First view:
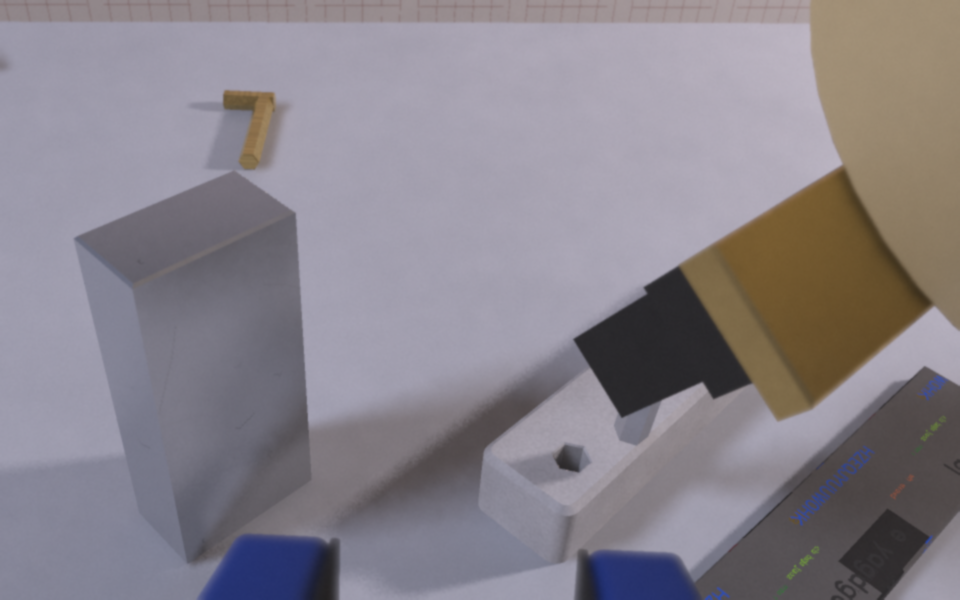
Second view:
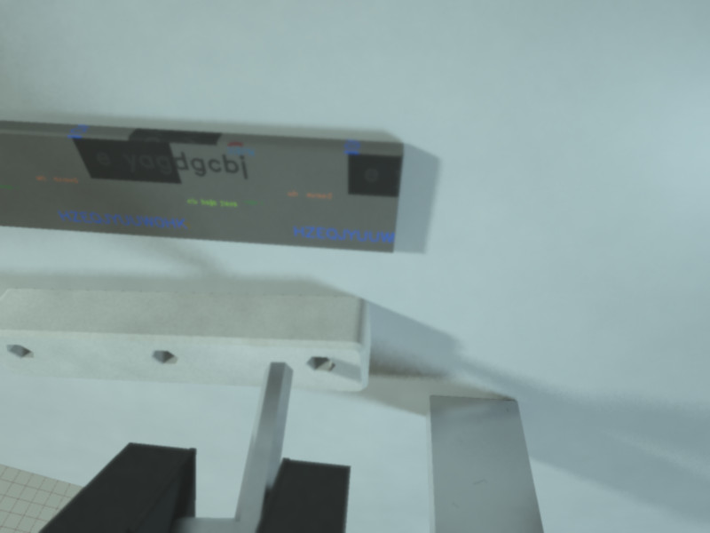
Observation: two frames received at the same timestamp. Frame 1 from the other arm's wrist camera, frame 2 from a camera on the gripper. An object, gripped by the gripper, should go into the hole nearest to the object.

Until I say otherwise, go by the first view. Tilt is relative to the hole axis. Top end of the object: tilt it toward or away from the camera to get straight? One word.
away
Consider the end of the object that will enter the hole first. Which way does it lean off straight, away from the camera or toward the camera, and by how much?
Away from the camera, 7°
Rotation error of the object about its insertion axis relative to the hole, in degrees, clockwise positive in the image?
+5
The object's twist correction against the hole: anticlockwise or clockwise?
The twist correction is anticlockwise.
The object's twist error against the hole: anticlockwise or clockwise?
The twist error is clockwise.
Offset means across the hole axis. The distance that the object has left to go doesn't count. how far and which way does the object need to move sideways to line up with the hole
11.4 mm left
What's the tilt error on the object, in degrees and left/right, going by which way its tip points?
3° left
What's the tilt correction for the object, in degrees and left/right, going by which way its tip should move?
3° right
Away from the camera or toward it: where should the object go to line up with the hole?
Toward it
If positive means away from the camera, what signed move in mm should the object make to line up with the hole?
-5.0 mm
